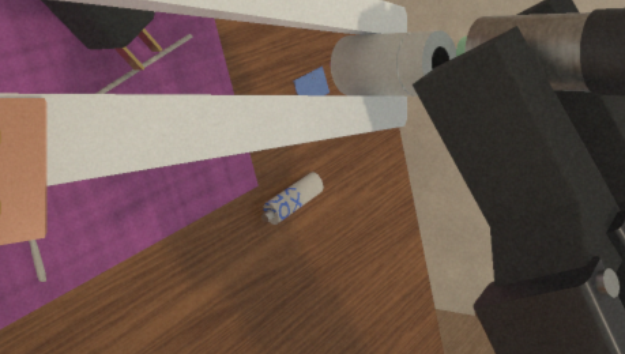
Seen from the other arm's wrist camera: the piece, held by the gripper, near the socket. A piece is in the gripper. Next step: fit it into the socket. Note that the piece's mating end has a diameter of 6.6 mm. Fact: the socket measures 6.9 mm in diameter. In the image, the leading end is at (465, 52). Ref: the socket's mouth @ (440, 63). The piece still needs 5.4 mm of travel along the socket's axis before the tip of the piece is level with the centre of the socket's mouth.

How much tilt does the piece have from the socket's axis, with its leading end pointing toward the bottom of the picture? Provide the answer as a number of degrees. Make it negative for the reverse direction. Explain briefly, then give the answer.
Leading end at (465, 52)
30 mm back along its center line: (603, 52)
If it were straight, that would be at (607, 47)
The difference has a component of 5.0 px toward the bottom of the picture
At about 5.59 px/mm, that's 5.0 / 5.59 = 0.9 mm
Its rear end leans asin(0.9 / 30) = 2° that way, so its leading end points toward the top of the picture
Final answer: -2
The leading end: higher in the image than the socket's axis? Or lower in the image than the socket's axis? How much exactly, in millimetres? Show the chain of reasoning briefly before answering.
Leading end at (465, 52), socket at (440, 63)
Gap along the axis ≈ 5.4 mm
Pushed straight in, it lands at (442, 53)
Its miss has a component of 10.0 px toward the top of the picture
Scale that way ≈ 4.89 px/mm
Offset = 10.0 / 4.89 = 2.0 mm
Final answer: 2.0 mm higher
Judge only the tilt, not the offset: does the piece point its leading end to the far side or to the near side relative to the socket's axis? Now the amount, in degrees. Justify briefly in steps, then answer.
If it were straight, the piece would be seen about 59° from end-on
It's seen about 55° from end-on
Its rear end leans 59 - 55 = 4° to the near side, so its leading end points to the far side
Final answer: 4° to the far side
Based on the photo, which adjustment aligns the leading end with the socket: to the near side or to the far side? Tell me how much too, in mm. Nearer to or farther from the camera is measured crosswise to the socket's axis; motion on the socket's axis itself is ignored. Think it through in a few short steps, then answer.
Leading end at (465, 52), socket at (440, 63)
Gap along the axis ≈ 5.4 mm
Pushed straight in, it lands at (442, 53)
Its miss has a component of 2.3 px to the far side
Scale that way ≈ 2.67 px/mm
Offset = 2.3 / 2.67 = 0.9 mm
Final answer: 0.9 mm to the near side
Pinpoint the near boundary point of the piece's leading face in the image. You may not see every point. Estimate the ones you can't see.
(455, 52)
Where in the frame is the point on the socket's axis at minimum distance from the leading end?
(463, 62)
